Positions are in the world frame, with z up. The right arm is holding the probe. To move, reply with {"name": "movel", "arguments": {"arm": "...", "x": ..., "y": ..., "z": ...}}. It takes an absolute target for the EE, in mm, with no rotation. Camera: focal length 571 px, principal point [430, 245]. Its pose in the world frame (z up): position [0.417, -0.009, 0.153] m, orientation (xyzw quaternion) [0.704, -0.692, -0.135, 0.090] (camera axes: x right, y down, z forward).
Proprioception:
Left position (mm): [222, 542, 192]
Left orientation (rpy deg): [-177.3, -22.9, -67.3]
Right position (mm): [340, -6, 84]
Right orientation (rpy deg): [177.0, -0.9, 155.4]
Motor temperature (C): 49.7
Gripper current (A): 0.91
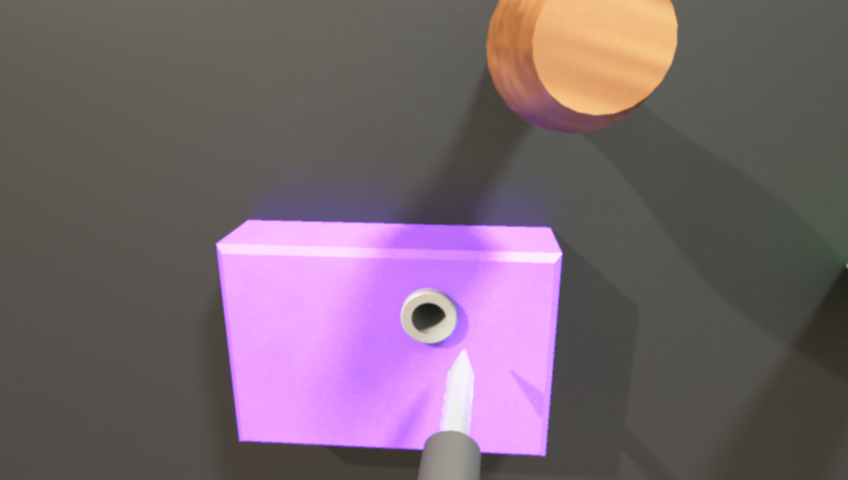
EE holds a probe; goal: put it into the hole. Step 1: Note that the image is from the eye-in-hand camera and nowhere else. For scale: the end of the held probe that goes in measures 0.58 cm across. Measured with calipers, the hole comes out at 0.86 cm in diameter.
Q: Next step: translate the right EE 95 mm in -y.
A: {"name": "movel", "arguments": {"arm": "right", "x": 340, "y": -101, "z": 84}}
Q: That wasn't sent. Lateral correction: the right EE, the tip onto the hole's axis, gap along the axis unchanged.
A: {"name": "movel", "arguments": {"arm": "right", "x": 344, "y": 3, "z": 84}}
